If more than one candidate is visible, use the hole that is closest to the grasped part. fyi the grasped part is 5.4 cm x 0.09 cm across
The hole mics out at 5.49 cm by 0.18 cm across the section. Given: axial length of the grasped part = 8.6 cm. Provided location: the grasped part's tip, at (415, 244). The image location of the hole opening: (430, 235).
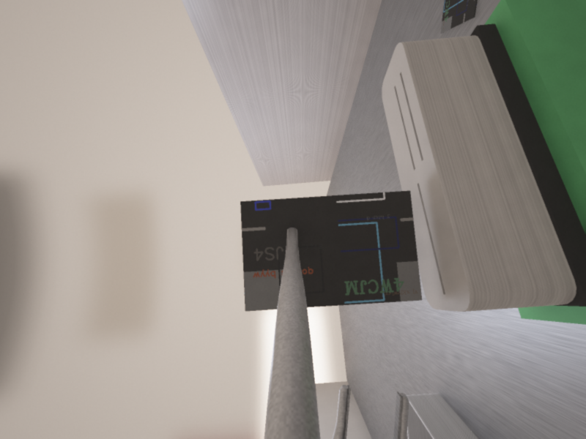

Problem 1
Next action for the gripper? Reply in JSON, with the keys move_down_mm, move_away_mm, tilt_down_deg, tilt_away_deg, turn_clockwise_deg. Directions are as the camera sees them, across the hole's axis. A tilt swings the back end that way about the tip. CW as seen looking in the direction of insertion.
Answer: {"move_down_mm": -3.9, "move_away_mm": -4.0, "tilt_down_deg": 1, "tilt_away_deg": 1, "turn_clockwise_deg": -12}
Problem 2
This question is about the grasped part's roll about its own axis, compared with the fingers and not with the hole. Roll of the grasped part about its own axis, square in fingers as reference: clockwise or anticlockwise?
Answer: Anticlockwise
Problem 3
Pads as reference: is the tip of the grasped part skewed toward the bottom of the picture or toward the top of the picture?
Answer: Up
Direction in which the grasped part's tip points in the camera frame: [1.00, -0.06, 0.00]
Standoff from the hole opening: 5.7 mm
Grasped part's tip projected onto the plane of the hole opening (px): (427, 243)
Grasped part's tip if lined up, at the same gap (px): (418, 236)
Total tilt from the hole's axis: 2 degrees
